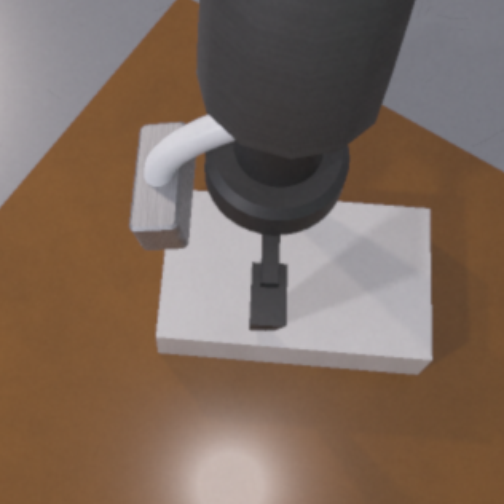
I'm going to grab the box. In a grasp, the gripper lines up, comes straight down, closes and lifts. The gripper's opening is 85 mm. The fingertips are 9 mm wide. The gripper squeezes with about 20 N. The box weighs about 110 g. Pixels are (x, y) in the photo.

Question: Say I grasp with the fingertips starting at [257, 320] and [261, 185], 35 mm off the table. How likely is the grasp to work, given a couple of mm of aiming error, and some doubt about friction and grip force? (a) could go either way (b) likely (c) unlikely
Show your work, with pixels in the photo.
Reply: Way in: clear.
Between the pads: nothing. They close 3 mm short of it.
Answer: c
